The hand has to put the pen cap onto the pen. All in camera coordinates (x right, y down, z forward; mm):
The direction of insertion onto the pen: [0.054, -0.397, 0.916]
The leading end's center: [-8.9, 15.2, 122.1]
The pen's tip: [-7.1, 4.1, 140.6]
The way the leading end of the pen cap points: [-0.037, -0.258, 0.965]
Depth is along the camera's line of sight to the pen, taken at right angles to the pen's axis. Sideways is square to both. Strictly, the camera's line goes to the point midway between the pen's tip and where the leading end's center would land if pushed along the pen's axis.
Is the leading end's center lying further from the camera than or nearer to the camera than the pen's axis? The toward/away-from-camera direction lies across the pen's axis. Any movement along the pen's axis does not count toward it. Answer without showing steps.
Further
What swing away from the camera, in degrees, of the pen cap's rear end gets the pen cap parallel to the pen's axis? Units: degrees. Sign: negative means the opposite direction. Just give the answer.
9
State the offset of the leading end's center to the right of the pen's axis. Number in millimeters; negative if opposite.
0
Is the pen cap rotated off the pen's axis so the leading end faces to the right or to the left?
Left
